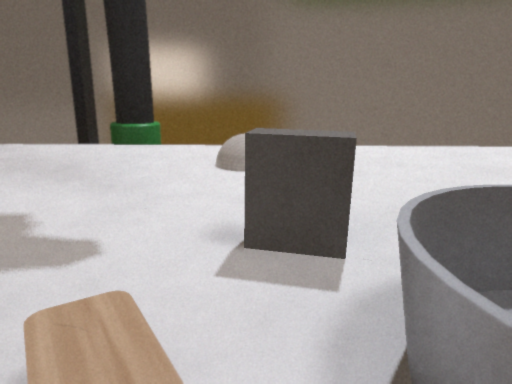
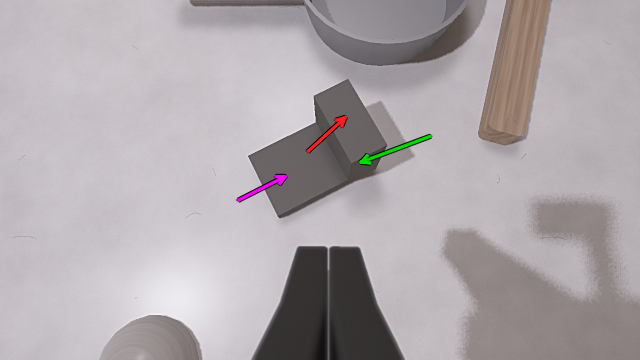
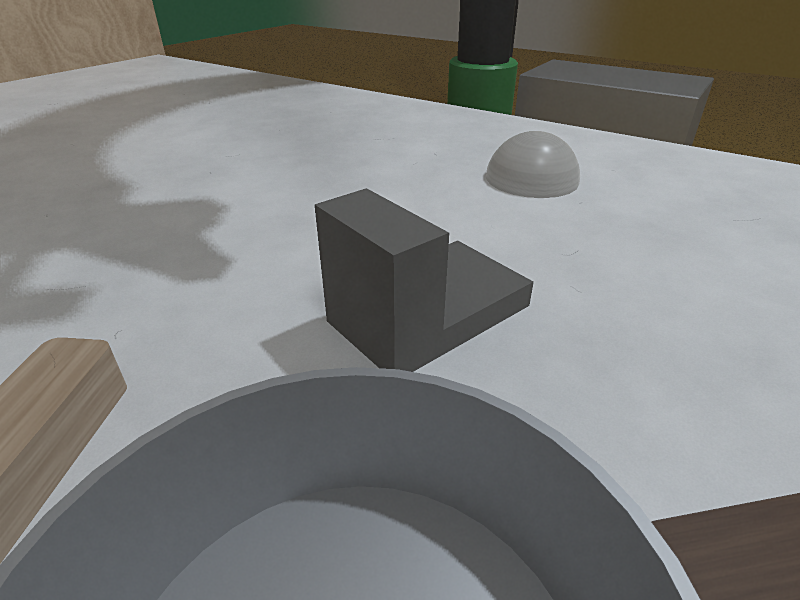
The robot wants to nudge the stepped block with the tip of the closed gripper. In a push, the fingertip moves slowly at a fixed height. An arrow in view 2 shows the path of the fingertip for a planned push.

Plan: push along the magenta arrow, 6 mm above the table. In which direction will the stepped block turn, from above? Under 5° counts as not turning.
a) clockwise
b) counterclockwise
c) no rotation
c

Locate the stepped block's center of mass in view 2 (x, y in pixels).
(329, 148)
